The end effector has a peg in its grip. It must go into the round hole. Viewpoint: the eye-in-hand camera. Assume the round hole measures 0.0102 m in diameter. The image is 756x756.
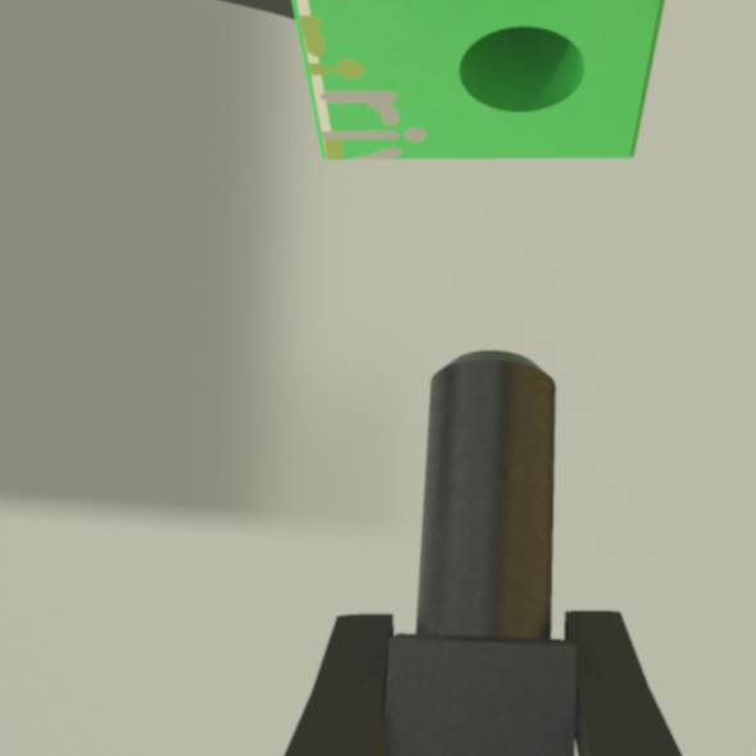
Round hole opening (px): [521, 71]
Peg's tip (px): [494, 368]
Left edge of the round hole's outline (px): [459, 73]
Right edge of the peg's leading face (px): [537, 369]
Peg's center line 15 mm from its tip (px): [486, 553]
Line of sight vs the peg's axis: 66 degrees
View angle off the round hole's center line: 49 degrees
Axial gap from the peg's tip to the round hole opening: 23.0 mm
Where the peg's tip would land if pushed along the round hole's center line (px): [489, 131]
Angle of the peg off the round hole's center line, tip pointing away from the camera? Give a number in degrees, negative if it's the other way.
-3
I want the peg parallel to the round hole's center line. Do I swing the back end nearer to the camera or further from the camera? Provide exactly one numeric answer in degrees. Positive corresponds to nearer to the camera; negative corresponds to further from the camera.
+3
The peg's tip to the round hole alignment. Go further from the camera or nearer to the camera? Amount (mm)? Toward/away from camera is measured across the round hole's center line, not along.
7.5 mm nearer
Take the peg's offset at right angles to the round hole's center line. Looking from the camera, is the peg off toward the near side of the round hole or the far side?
Far side
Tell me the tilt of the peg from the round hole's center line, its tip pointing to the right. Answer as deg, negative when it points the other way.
+3
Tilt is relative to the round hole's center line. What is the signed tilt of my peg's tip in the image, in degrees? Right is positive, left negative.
3°
